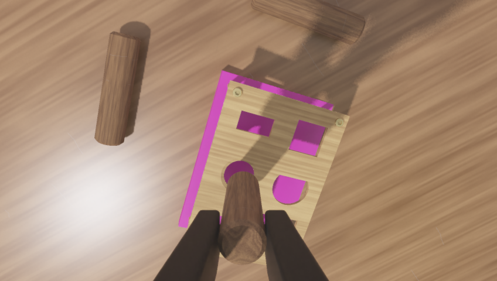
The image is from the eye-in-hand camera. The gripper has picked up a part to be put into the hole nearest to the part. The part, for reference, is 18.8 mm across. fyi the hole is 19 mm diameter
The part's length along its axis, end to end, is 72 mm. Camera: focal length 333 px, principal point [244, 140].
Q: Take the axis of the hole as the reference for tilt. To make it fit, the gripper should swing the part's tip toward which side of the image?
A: Left
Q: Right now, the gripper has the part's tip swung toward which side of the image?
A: Right
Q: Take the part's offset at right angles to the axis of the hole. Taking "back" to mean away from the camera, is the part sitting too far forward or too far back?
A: too far back
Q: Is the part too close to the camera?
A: No.
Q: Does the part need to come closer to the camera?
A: Yes.
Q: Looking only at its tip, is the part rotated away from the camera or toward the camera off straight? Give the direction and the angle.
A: Away from the camera, 8°
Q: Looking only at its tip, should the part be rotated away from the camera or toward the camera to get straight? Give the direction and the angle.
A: Toward the camera, 8°
